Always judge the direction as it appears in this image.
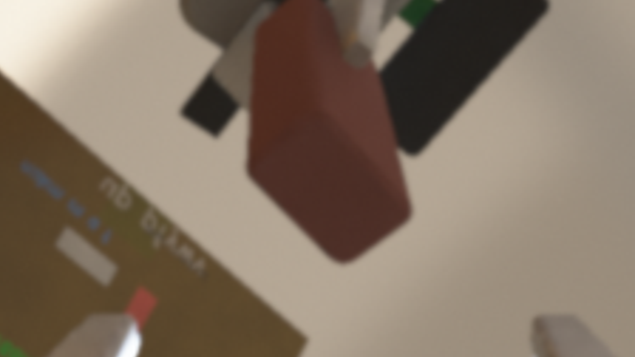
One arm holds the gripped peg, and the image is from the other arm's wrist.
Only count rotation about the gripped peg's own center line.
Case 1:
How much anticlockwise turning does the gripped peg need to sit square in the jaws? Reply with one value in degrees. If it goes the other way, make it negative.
13

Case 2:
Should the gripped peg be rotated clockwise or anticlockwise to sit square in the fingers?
anticlockwise
